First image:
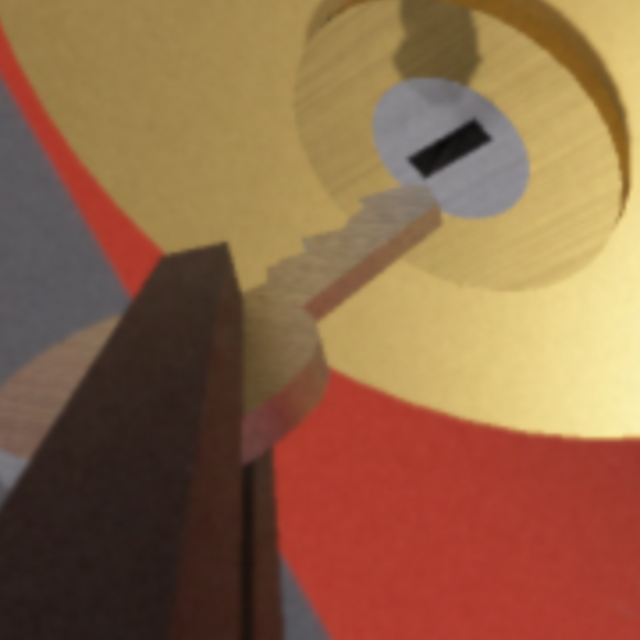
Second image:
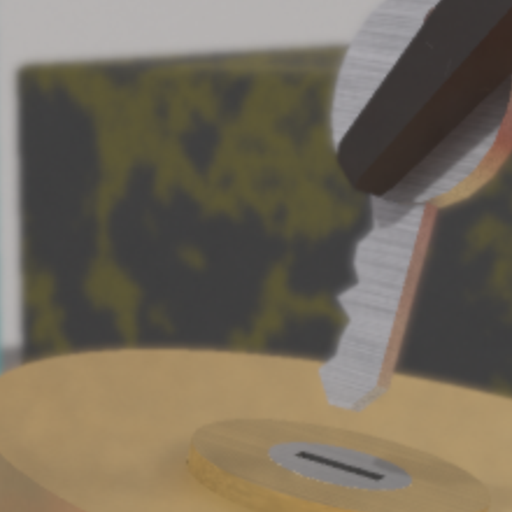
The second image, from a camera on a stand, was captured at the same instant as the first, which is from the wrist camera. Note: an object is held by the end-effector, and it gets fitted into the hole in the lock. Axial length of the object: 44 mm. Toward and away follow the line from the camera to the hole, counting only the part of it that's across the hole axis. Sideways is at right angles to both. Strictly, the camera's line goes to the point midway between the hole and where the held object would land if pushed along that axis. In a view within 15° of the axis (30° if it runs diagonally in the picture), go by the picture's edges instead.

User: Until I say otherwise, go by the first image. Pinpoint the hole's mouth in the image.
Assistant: x=449, y=149

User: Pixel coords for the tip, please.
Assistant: x=418, y=196

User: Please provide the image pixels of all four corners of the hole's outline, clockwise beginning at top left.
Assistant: x=405, y=158, x=474, y=117, x=494, y=139, x=424, y=179

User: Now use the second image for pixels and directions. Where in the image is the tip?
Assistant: x=344, y=408

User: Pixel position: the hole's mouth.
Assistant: x=339, y=466

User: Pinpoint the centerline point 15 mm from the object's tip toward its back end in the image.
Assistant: x=383, y=263

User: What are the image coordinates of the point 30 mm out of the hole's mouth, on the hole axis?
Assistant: x=396, y=176

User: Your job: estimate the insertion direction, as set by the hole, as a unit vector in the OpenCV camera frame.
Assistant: [-0.14, 0.97, 0.20]

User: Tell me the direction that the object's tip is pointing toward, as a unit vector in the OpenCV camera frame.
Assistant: [-0.26, 0.96, 0.00]

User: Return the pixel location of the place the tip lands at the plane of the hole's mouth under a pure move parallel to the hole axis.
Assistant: x=333, y=464

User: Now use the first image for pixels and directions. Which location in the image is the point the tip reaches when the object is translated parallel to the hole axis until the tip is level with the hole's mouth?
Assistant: x=446, y=154

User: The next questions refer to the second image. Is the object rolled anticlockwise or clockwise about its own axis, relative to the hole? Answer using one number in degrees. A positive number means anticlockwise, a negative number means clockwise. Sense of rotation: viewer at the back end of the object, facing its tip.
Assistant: -25

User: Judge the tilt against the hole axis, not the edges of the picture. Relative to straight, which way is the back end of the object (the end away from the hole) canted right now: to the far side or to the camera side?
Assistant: Far side

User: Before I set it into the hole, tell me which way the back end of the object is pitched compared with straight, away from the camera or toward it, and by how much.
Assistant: Away from the camera by 13°

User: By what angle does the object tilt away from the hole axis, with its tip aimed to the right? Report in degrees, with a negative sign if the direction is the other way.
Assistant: -4

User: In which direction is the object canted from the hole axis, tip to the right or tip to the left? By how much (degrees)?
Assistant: left, 4°

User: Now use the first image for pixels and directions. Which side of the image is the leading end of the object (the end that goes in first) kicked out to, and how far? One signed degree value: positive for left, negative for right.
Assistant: -13°
